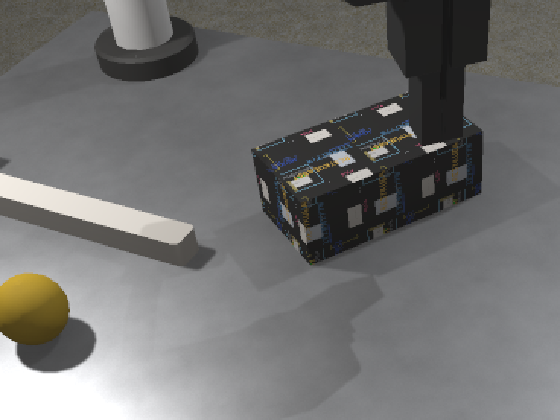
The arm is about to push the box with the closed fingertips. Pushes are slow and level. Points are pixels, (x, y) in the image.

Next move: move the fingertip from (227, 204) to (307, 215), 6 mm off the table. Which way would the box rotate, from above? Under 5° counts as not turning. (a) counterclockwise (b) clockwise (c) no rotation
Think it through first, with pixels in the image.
In the image, it goes mostly right.
The center of mass is at (370, 171). Projected to the push's height, it's at (371, 194).
The push's line passes below the center of mass.
Pushing right, below the center of mass, turns it counterclockwise.
Answer: a
